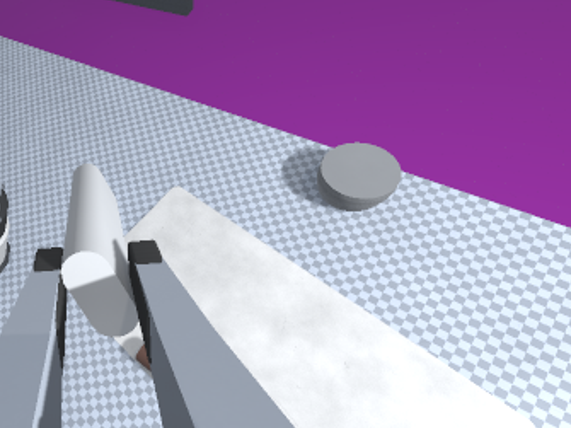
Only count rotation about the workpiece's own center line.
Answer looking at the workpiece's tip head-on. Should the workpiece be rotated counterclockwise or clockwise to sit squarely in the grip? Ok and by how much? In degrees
25° counterclockwise

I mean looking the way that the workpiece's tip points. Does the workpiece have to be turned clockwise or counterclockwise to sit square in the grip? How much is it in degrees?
25° clockwise
